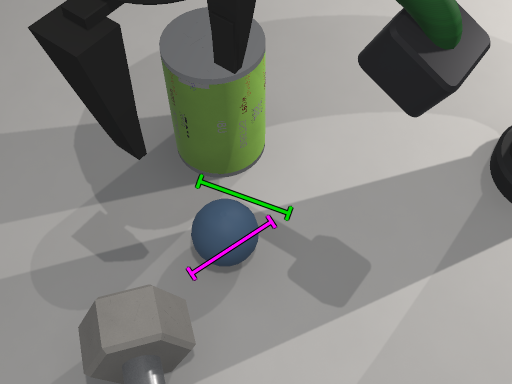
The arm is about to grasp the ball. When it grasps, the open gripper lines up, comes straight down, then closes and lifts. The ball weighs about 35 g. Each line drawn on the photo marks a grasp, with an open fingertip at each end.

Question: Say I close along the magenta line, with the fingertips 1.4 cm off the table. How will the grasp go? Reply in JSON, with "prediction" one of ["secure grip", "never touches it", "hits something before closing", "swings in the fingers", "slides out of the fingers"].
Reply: {"prediction": "secure grip"}

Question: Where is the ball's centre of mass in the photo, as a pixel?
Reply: (225, 232)
